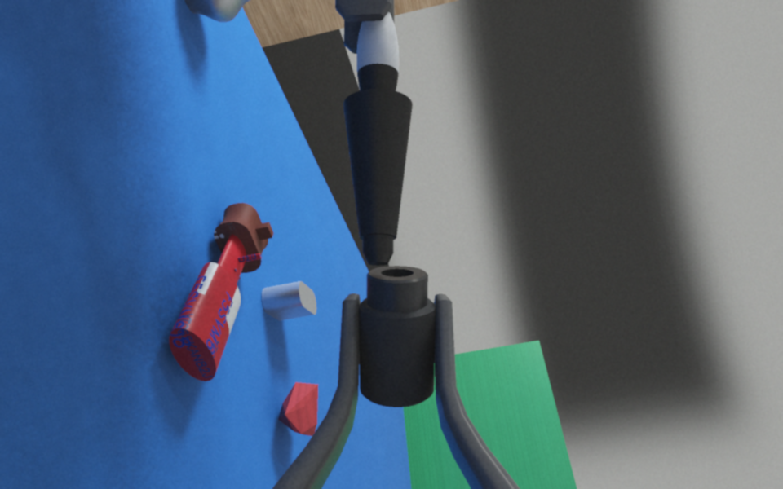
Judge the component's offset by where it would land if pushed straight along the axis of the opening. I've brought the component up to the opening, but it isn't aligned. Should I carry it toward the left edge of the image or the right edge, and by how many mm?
The right edge, 3.5 mm
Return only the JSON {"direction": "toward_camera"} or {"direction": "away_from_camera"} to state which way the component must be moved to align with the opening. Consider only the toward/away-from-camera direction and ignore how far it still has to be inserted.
{"direction": "away_from_camera"}
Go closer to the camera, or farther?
Farther.
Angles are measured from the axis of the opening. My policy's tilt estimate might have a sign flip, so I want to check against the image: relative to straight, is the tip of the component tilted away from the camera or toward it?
The tip is tilted toward the camera.
